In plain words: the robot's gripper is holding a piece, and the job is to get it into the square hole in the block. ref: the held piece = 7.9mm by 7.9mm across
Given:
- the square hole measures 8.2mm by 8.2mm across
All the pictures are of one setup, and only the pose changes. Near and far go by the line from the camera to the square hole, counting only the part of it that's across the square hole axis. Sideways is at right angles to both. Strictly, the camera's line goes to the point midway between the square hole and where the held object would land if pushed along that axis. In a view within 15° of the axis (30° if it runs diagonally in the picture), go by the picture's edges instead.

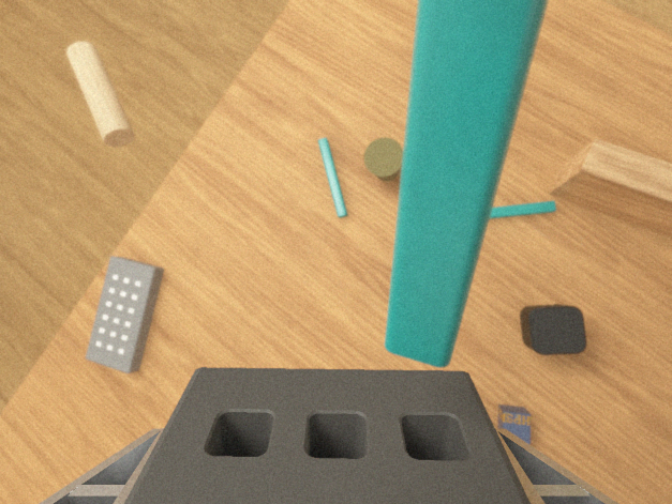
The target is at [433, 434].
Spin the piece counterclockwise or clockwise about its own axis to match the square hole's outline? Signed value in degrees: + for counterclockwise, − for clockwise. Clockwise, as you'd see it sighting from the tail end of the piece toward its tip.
21
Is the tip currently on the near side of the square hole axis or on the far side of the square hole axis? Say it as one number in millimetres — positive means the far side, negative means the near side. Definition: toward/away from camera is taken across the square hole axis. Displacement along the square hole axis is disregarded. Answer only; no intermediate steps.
-1.0
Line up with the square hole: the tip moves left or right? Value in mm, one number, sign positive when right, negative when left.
2.8
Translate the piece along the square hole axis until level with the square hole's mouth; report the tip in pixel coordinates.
[412, 435]
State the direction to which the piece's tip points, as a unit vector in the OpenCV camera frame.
[0.02, 0.77, 0.64]
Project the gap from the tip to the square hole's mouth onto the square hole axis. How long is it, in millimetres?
15.5 mm

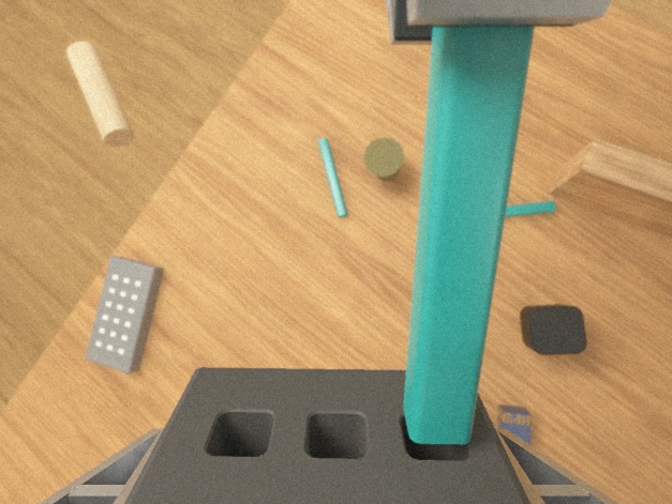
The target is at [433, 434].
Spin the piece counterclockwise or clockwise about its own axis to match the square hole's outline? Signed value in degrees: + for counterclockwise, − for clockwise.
0
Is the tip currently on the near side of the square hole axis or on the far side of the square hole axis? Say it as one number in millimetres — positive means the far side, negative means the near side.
0.0
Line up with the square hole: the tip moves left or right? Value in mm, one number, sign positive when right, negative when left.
0.0
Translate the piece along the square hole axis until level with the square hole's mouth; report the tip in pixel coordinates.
[433, 434]
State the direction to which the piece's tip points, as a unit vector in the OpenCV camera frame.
[0.00, 0.93, 0.36]
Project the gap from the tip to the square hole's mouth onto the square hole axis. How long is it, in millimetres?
1.8 mm

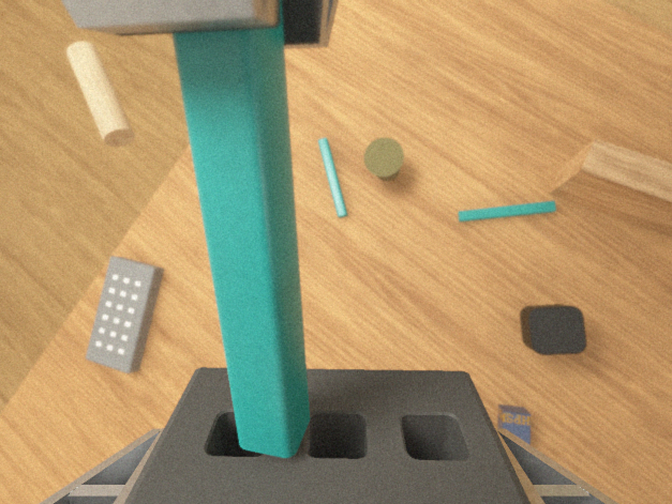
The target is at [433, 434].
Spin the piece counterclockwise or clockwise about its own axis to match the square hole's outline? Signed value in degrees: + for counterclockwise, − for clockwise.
14
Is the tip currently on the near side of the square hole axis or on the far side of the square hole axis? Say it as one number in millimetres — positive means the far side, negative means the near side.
-2.4
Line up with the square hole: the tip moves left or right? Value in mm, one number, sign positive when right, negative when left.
21.4
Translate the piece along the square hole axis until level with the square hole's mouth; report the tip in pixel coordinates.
[276, 438]
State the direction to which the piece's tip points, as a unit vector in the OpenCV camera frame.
[0.03, 0.92, 0.40]
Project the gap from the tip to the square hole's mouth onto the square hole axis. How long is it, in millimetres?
1.0 mm

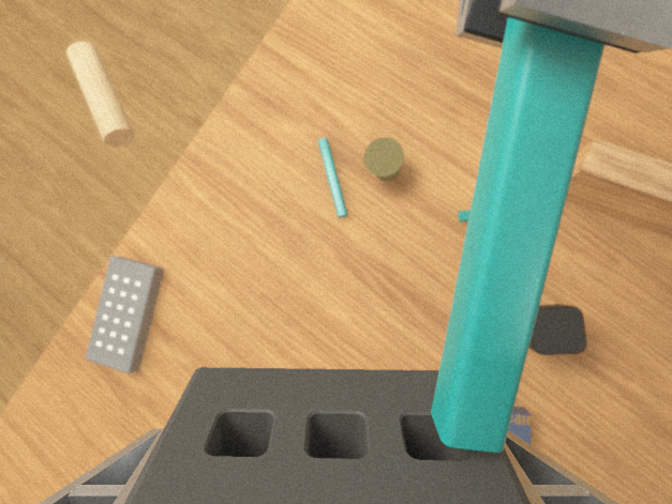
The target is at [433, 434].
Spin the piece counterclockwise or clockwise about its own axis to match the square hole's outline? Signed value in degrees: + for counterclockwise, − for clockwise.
0
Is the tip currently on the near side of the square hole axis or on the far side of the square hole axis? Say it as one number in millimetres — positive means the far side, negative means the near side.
-0.6
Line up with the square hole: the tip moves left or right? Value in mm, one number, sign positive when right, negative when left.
-3.9
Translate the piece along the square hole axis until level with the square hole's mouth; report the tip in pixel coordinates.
[462, 445]
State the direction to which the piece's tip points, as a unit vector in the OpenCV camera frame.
[-0.11, 0.96, 0.25]
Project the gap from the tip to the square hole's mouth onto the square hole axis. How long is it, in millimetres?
2.2 mm

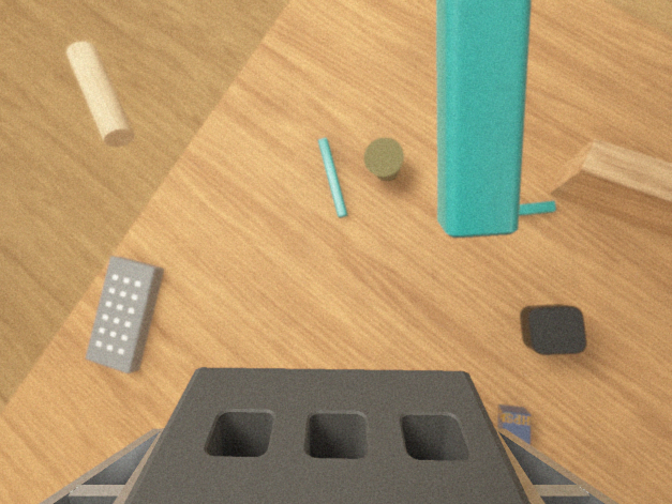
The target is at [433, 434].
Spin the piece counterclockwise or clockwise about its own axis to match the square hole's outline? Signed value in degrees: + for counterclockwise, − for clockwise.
3
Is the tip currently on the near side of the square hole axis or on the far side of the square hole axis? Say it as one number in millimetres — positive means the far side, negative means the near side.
3.4
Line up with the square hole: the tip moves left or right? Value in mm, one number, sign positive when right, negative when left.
-1.9
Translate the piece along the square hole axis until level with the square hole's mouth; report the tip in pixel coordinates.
[450, 420]
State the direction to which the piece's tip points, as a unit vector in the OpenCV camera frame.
[0.09, 0.94, 0.32]
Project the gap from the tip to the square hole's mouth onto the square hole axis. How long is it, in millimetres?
28.8 mm

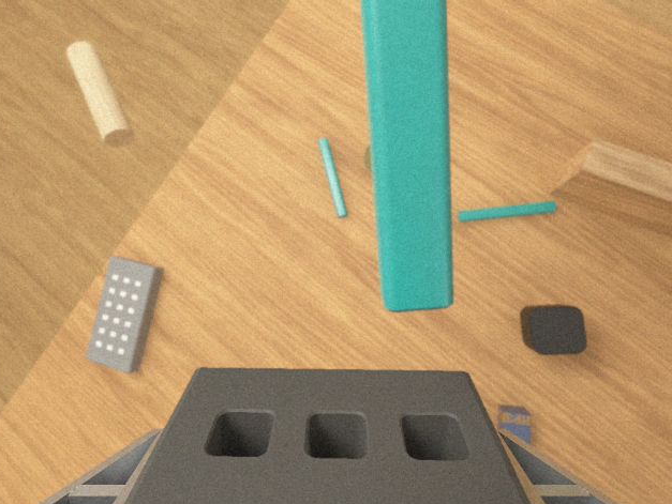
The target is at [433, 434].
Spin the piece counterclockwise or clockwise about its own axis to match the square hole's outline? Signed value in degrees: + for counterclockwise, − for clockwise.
0
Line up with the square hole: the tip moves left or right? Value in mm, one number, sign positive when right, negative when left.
3.9
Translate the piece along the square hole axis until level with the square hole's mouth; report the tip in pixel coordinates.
[404, 432]
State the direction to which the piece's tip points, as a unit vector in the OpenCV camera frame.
[0.10, 0.96, 0.24]
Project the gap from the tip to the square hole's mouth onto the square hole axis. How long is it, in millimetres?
20.5 mm

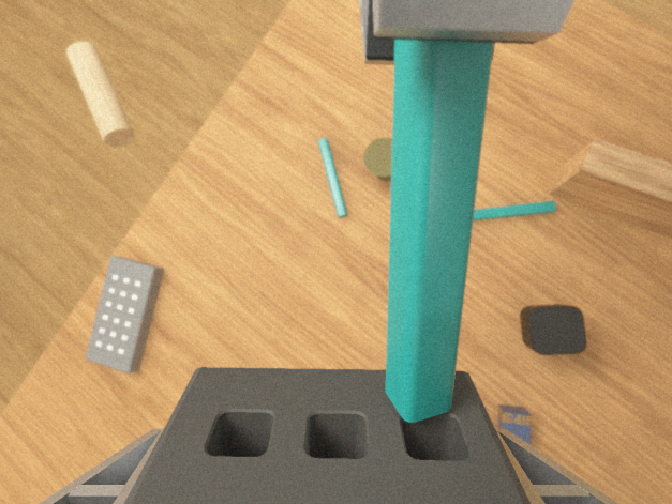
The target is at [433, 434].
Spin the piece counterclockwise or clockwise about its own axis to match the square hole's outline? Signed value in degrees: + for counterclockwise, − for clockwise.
-20
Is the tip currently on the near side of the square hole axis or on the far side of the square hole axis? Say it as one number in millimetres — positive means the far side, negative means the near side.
5.7
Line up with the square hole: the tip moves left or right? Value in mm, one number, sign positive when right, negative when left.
2.8
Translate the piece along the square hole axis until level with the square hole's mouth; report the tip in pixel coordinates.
[416, 403]
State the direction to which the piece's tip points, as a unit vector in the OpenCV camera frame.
[0.04, 0.91, 0.42]
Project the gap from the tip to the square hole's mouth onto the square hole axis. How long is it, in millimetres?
0.5 mm

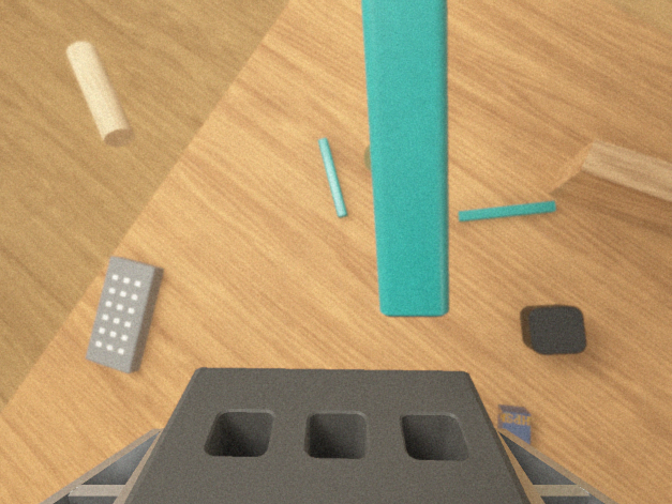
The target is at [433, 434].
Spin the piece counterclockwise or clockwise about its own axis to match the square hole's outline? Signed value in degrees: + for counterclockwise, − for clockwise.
9
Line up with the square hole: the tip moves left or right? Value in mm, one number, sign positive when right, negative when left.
4.0
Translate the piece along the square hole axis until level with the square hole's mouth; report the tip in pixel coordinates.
[403, 431]
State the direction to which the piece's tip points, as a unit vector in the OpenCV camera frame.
[0.09, 0.95, 0.29]
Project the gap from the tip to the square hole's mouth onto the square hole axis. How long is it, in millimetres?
19.8 mm
